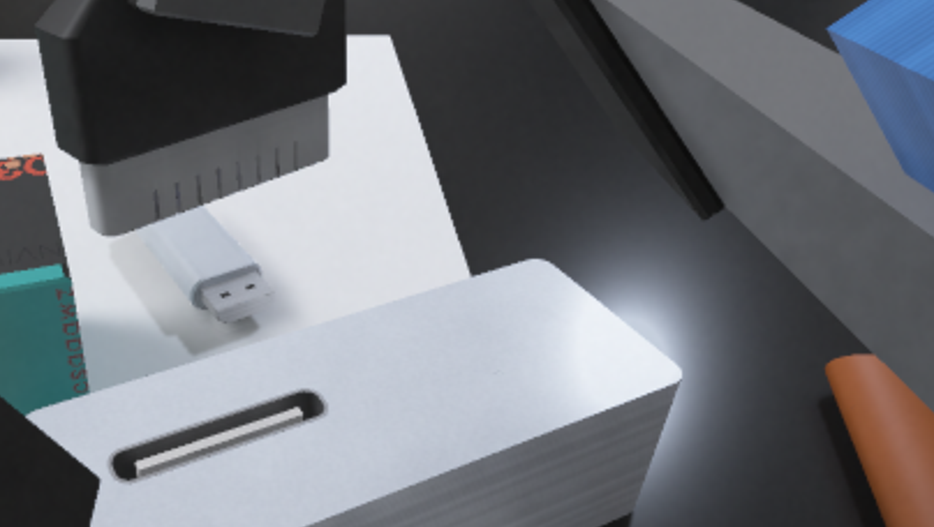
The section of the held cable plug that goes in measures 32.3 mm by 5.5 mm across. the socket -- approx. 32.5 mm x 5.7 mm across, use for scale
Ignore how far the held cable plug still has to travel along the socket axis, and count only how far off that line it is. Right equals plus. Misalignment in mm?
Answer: 0.7 mm
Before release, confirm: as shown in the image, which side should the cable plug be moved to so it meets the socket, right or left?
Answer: Left
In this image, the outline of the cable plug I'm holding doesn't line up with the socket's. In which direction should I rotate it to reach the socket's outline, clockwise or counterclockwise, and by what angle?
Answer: Clockwise, 12.2°.
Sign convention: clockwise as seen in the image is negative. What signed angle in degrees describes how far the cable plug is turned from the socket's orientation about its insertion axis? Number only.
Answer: 12.2
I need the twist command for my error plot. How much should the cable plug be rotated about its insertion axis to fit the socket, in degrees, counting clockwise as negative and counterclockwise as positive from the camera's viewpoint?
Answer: -12.2°
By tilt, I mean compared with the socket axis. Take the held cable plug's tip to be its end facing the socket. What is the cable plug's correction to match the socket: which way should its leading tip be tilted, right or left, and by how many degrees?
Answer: Left, 2.5 degrees
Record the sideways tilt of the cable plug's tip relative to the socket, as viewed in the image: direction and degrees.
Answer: Right, 2.5°
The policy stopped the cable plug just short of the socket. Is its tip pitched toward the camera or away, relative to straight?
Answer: Its tip is pitched toward the camera.
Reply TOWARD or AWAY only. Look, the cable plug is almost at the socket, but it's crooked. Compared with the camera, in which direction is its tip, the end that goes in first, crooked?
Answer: TOWARD
